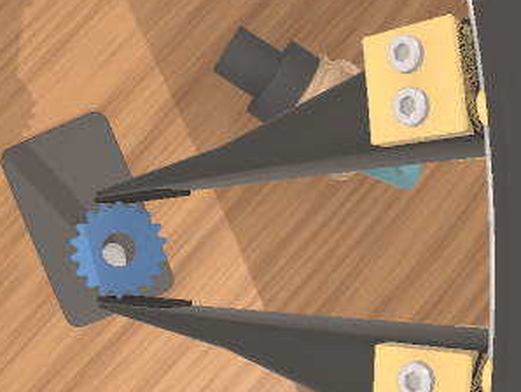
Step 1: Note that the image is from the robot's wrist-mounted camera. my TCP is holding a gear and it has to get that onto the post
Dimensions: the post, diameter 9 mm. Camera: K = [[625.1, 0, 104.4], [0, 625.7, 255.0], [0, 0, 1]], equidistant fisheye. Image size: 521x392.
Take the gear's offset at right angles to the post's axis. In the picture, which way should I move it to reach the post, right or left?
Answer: left
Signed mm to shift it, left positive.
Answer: 2 mm
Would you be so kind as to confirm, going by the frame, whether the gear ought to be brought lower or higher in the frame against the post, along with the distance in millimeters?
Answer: Lower, 5 mm
